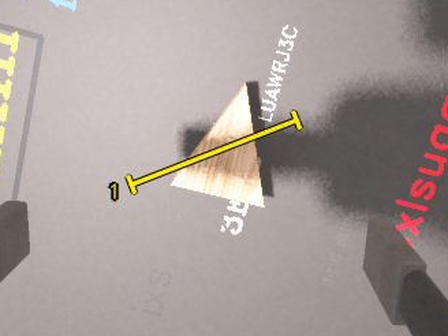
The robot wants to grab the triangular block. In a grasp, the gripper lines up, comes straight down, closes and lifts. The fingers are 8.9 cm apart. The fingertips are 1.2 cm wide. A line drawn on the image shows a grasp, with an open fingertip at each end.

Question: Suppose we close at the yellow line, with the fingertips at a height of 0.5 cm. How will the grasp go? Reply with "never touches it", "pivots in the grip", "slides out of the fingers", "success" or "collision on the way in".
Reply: success
